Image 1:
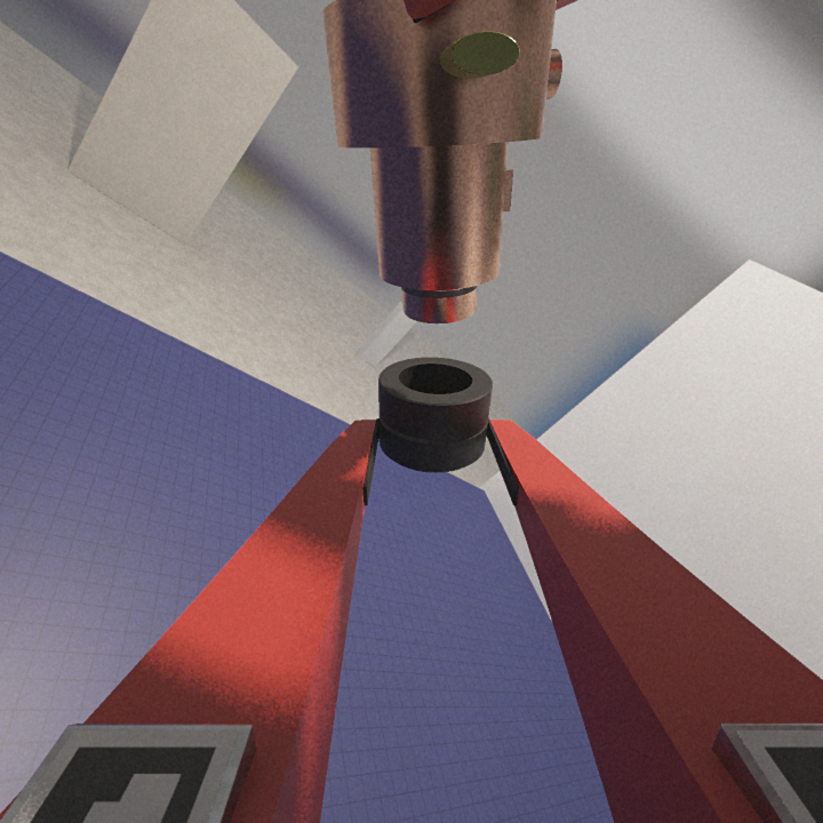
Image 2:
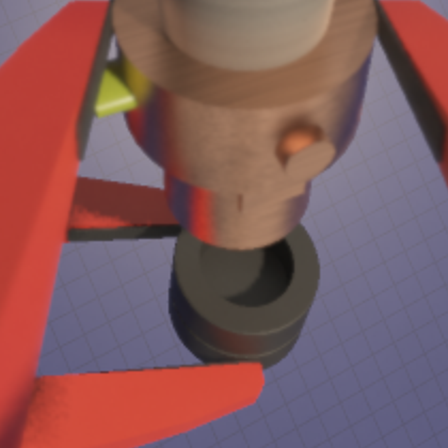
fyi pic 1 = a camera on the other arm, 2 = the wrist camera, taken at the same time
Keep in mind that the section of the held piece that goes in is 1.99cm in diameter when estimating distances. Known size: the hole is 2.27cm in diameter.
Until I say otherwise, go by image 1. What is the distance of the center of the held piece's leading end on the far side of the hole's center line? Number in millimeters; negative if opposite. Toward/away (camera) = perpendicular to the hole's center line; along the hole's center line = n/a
-5.3

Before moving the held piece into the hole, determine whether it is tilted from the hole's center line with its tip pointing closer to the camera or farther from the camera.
Farther
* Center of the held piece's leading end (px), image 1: (439, 310)
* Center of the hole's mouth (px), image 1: (435, 377)
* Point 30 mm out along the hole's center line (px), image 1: (441, 277)
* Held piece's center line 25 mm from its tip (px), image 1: (438, 210)
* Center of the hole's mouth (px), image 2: (246, 259)
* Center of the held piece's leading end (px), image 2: (235, 211)
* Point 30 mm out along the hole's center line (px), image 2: (264, 191)
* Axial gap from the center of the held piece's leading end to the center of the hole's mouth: 22.4 mm
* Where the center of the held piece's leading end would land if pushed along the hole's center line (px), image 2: (224, 260)
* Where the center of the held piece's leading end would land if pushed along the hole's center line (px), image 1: (434, 385)
